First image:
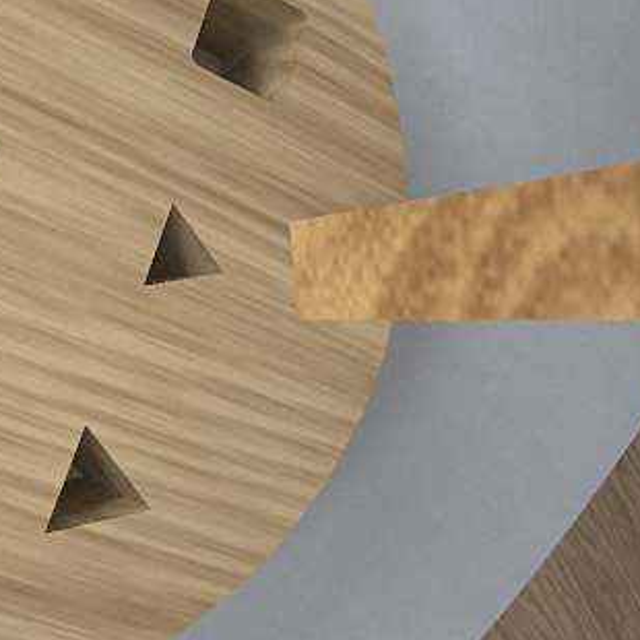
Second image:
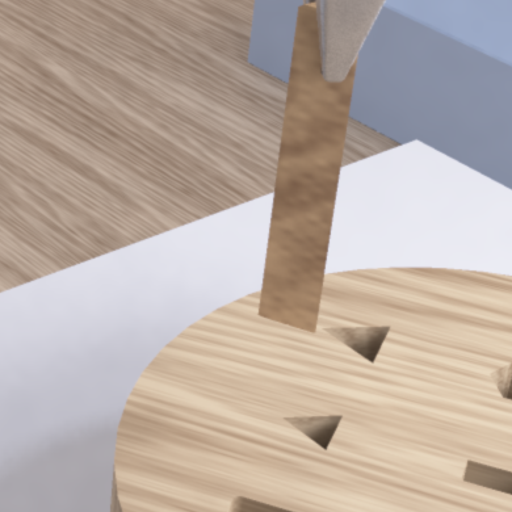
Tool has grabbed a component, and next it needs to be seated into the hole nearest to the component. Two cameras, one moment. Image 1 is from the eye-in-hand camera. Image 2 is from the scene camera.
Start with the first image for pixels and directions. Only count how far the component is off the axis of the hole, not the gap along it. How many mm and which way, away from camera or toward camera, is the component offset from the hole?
9.0 mm away from the camera.
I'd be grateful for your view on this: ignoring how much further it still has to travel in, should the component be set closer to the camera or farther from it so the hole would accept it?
closer
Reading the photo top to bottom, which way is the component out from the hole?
Toward the bottom
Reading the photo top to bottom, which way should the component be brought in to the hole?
Toward the top
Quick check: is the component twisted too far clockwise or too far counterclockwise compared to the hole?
counterclockwise
